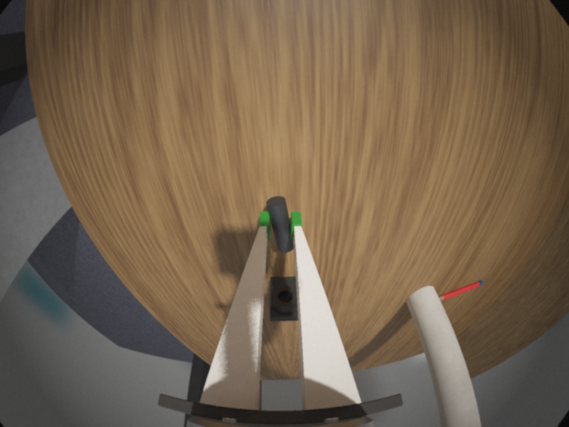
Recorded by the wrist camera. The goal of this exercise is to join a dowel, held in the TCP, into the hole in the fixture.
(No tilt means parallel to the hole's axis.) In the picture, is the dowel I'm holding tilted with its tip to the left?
No
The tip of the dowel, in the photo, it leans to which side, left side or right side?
right
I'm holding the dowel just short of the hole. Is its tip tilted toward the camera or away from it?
Toward the camera.
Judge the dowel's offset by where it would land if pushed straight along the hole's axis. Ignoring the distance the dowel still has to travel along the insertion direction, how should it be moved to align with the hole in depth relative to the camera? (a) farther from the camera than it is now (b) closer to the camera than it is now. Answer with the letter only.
b
